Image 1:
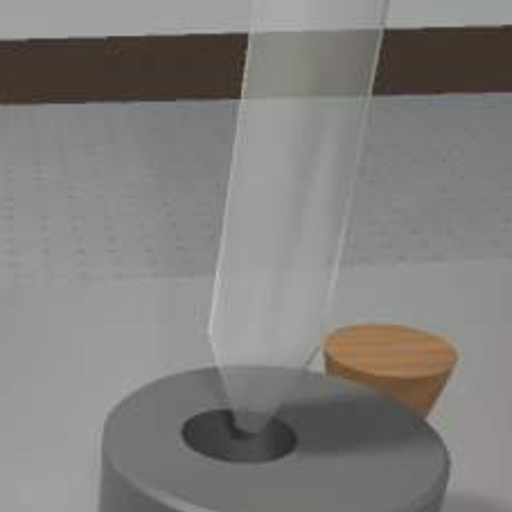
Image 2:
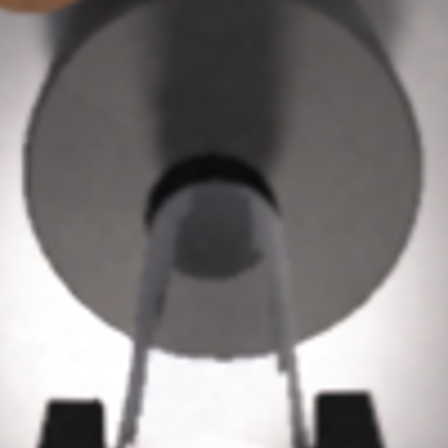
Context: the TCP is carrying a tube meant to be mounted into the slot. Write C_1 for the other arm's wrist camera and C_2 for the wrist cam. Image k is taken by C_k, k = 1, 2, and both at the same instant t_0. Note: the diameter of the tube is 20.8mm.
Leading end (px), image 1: (250,426)
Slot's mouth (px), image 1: (238,435)
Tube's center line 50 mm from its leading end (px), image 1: (293,167)
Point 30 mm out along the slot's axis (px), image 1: (256,290)
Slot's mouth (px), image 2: (211,217)
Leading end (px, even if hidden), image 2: (217,212)
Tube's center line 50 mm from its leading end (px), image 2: (215,323)
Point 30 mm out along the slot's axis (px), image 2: (213,286)
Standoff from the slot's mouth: 2 mm
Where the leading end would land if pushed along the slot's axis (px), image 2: (217,207)
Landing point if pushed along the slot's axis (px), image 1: (249,436)

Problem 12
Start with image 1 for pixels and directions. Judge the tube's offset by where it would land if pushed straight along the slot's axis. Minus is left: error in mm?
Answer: 2 mm

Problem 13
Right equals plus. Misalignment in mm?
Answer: 2 mm

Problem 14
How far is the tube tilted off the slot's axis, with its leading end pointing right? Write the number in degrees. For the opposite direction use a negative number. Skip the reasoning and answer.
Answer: -2

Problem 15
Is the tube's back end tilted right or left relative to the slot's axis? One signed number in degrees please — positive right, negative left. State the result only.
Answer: 2

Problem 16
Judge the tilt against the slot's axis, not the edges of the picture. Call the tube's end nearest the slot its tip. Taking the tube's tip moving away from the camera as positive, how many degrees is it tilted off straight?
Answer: -2°
